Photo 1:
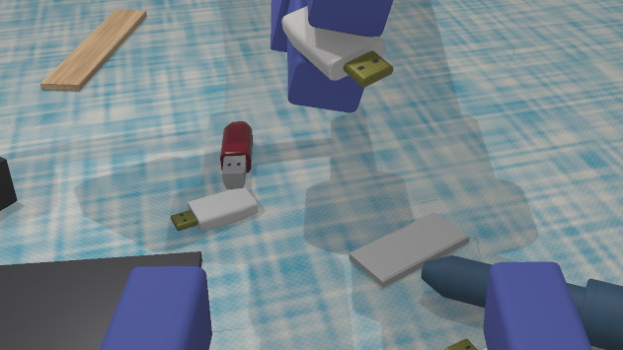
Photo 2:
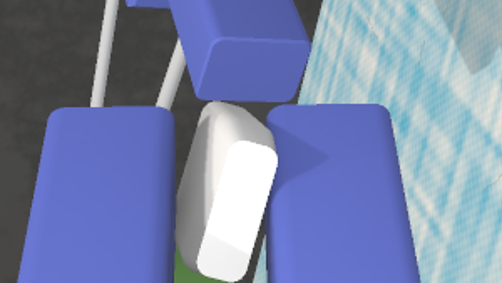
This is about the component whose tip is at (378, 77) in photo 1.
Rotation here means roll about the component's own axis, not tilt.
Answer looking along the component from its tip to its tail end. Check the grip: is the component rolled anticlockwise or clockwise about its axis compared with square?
anticlockwise
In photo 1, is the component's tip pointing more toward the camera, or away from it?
toward
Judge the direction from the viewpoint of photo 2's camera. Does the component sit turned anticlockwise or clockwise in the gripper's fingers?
clockwise
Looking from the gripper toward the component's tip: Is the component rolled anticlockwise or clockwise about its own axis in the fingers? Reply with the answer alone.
clockwise
